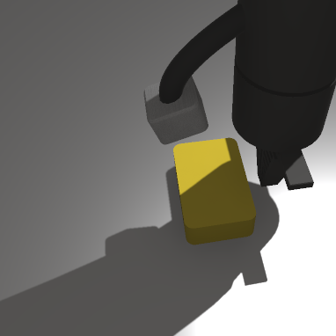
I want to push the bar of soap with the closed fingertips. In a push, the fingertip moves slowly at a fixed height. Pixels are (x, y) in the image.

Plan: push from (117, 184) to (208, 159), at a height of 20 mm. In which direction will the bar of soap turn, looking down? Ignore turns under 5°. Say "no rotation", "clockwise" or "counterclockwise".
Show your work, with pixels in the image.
In the image, it goes mostly right.
The center of mass is at (212, 188). Projected to the push's height, it's at (212, 183).
The push's line passes above the center of mass.
Pushing right, above the center of mass, turns it clockwise.
Answer: clockwise
